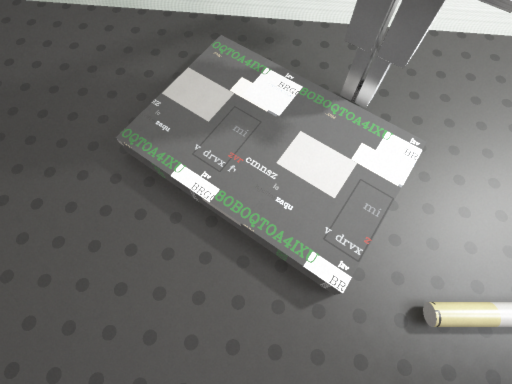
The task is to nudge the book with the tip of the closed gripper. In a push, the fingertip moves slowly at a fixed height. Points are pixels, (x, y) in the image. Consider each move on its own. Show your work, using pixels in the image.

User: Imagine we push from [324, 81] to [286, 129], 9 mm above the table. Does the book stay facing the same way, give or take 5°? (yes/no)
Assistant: Center of mass: [270, 147]
Looking along the push, its line passes 1 mm left of the center of mass.
That leaves almost no lever to turn it.
Answer: yes

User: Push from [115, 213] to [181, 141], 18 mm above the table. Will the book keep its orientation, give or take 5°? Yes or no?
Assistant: Center of mass: [270, 147]
Looking along the push, its line passes 61 mm left of the center of mass.
Pushing on the left turns it clockwise.
Answer: No

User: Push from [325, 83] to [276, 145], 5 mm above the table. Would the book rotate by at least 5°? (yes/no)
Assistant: Center of mass: [270, 147]
Looking along the push, its line passes 2 mm left of the center of mass.
That leaves almost no lever to turn it.
Answer: no

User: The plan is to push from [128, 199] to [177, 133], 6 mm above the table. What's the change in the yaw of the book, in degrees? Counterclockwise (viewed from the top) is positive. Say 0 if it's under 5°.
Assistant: Center of mass: [270, 147]
Looking along the push, its line passes 80 mm left of the center of mass.
Pushing on the left turns it clockwise.
Answer: -17

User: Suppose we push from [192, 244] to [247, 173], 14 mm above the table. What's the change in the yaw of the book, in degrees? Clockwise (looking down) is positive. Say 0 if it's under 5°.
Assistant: Center of mass: [270, 147]
The line of the push goes through the center of mass.
That leaves almost no lever to turn it.
Answer: 0
